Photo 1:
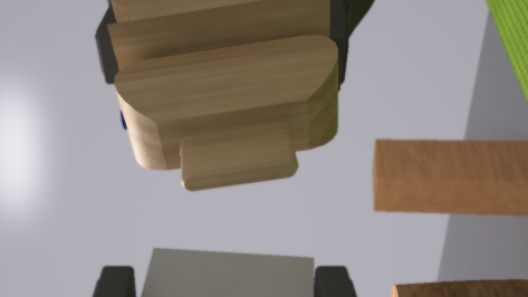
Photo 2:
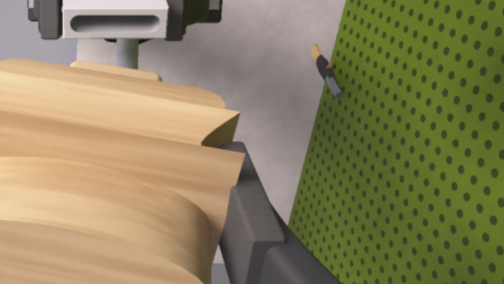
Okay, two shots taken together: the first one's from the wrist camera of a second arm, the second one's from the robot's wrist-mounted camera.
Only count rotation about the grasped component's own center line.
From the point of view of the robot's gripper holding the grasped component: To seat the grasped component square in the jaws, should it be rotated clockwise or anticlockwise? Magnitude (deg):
6° anticlockwise

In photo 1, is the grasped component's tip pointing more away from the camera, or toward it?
toward
